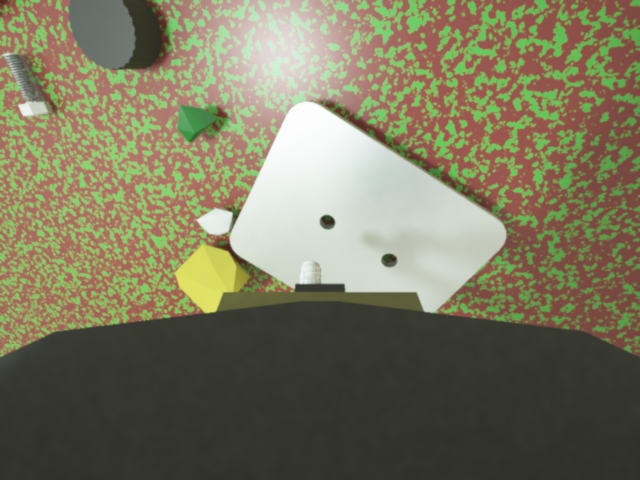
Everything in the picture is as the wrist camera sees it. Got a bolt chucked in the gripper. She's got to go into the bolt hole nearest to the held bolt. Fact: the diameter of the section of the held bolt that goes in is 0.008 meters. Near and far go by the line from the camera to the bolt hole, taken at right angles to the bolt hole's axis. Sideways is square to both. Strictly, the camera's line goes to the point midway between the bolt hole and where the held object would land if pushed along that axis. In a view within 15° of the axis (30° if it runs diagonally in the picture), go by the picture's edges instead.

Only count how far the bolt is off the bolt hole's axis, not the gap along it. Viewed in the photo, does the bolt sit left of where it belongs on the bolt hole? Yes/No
No
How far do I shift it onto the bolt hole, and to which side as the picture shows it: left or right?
2.4 mm to the left
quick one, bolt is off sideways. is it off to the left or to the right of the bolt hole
to the right
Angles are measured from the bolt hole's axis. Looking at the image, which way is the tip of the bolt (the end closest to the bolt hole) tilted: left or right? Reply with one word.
left
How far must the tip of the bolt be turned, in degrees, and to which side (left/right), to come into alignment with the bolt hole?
13 degrees, right
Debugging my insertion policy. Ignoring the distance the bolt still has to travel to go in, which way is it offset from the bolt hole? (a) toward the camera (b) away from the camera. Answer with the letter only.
a
